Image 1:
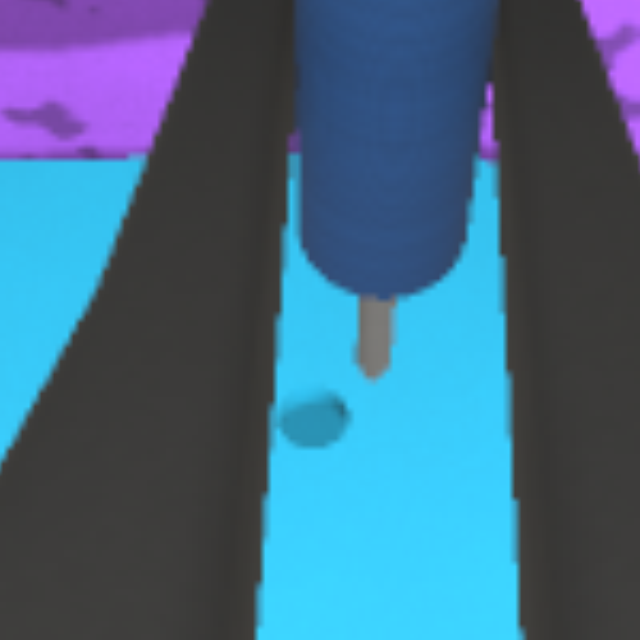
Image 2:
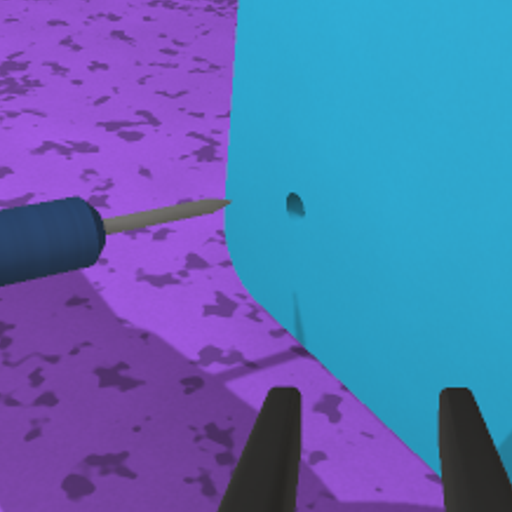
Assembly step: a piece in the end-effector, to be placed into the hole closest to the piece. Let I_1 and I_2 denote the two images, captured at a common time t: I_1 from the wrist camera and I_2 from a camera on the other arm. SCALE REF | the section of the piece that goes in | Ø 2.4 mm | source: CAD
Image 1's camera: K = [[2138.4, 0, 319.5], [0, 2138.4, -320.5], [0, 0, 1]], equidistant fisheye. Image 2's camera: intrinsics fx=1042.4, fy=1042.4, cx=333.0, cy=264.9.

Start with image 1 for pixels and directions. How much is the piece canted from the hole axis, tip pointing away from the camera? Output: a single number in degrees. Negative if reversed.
1
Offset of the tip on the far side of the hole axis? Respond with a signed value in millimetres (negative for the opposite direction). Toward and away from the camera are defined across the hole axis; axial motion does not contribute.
-1.2
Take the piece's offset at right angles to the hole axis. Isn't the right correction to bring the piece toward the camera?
No
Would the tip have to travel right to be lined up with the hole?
No
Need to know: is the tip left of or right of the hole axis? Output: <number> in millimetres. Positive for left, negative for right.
-4.4
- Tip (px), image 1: (372, 379)
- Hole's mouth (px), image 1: (312, 417)
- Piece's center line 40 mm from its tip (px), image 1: (390, 92)
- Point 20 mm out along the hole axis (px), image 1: (304, 300)
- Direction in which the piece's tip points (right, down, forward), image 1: [-0.01, 0.67, 0.75]
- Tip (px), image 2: (231, 201)
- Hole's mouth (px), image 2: (295, 208)
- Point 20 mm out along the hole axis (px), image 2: (184, 237)
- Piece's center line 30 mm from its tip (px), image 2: (46, 239)
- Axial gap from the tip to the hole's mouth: 9.3 mm
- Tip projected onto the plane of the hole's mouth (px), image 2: (280, 189)
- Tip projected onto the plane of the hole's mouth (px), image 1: (372, 430)
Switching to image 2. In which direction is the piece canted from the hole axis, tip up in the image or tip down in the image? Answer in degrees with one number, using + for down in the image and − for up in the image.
2
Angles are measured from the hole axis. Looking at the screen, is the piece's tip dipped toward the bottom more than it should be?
Yes
